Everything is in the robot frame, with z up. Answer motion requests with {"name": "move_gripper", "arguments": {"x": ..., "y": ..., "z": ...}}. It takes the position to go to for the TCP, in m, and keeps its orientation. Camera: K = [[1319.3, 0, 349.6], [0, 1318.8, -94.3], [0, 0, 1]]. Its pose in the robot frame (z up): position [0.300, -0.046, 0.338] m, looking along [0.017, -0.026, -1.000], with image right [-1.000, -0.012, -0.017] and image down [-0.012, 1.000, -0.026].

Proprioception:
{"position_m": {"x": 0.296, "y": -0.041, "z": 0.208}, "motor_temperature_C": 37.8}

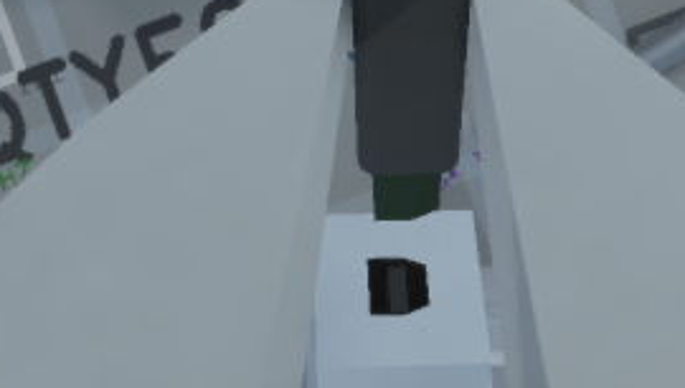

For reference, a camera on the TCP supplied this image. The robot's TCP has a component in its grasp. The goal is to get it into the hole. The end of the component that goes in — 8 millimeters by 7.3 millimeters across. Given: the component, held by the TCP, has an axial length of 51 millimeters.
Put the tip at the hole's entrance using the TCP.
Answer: {"name": "move_gripper", "arguments": {"x": 0.296, "y": -0.026, "z": 0.190}}

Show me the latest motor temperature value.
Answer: 37.8 C

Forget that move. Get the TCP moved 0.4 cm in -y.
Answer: {"name": "move_gripper", "arguments": {"x": 0.296, "y": -0.045, "z": 0.208}}
